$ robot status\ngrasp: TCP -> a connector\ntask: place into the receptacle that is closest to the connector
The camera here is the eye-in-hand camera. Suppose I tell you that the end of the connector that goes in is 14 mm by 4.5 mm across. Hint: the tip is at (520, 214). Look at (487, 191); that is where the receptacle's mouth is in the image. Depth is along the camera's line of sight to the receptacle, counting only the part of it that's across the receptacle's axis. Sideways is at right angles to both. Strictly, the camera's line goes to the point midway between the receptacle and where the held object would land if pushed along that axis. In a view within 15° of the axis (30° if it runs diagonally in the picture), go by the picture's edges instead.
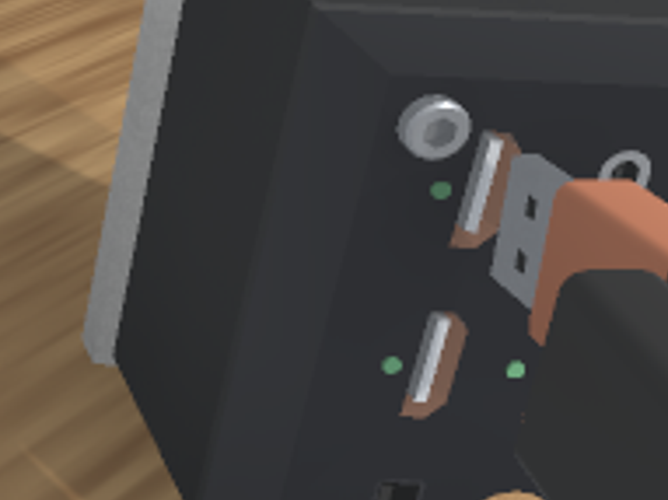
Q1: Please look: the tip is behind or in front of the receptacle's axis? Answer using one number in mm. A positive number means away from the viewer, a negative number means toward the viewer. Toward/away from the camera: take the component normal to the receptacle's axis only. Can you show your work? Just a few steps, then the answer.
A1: Tip at (520, 214), receptacle at (487, 191)
Gap along the axis ≈ 4.2 mm
Pushed straight in, it lands at (498, 193)
Its miss has a component of 8.3 px away from the viewer
Scale that way ≈ 7.77 px/mm
Offset = 8.3 / 7.77 = 1.1 mm
Answer: 1.1

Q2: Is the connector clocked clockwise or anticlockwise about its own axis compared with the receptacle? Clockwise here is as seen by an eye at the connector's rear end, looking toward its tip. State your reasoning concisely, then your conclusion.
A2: Across its tip, its midline runs from (509, 273) to (532, 153)
Matched to the receptacle, that would run from (506, 273) to (535, 153)
So it's rolled about 3° anticlockwise
Answer: anticlockwise

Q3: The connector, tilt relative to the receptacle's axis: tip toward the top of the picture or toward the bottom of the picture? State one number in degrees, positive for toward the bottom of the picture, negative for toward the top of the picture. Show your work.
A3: Tip at (520, 214)
10 mm back along its center line: (585, 263)
If it were straight, that would be at (580, 269)
The difference has a component of 8.0 px toward the top of the picture
At about 10.69 px/mm, that's 8.0 / 10.69 = 0.7 mm
Its rear end leans asin(0.7 / 10) = 4° that way, so its tip points toward the bottom of the picture
Answer: 4
